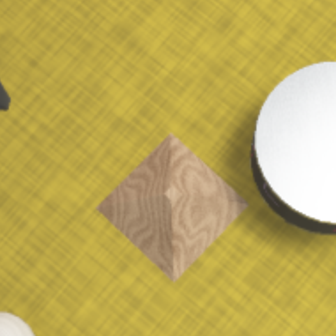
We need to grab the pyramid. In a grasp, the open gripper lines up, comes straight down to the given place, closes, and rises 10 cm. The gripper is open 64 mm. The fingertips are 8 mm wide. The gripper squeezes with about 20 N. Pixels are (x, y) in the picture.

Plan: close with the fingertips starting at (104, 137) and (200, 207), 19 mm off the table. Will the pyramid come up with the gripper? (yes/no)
no
